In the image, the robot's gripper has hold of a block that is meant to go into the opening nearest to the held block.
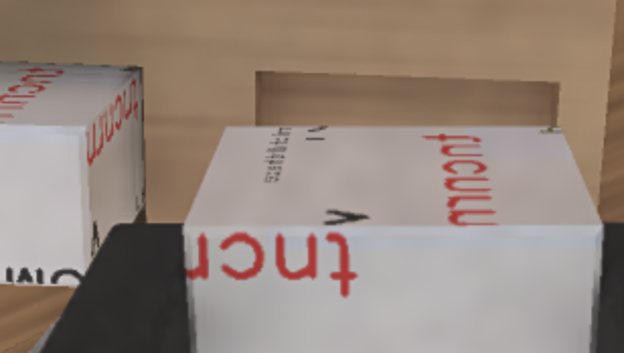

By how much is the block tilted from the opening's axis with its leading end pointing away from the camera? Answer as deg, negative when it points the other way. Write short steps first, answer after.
Leading end at (393, 206)
30 mm back along its center line: (393, 318)
If it were straight, that would be at (389, 312)
The difference has a component of 6.1 px further from the camera
At about 8.8 px/mm, that's 6.1 / 8.8 = 0.7 mm
Its tail end leans asin(0.7 / 30) = 1° that way, so its leading end points nearer to the camera
Final answer: -1

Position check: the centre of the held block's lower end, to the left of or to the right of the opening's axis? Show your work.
Leading end at (393, 206), opening at (404, 157)
Gap along the axis ≈ 25.2 mm
Pushed straight in, it lands at (395, 144)
Its miss has a component of 9.4 px to the left
Scale that way ≈ 6.68 px/mm
Offset = 9.4 / 6.68 = 1.4 mm
Final answer: left

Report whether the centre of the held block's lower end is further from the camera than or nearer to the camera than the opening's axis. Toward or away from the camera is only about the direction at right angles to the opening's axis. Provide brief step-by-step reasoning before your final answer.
Leading end at (393, 206), opening at (404, 157)
Gap along the axis ≈ 25.2 mm
Pushed straight in, it lands at (395, 144)
Its miss has a component of 12.7 px nearer to the camera
Scale that way ≈ 6.34 px/mm
Offset = 12.7 / 6.34 = 2.0 mm
Final answer: nearer

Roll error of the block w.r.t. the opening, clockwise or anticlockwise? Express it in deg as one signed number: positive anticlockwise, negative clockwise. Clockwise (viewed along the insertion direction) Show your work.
Across its leading end, its midline runs from (237, 206) to (549, 206)
Matched to the opening, that would run from (236, 201) to (549, 211)
So it's rolled about 2° anticlockwise
Final answer: 2

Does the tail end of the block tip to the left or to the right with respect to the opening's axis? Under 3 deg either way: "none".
none

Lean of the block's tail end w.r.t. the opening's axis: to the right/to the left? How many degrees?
right, 1 deg
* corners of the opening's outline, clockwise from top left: (255, 70), (560, 82), (548, 241), (255, 230)
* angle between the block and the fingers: 0 deg
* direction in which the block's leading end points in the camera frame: [0.00, -0.30, 0.95]
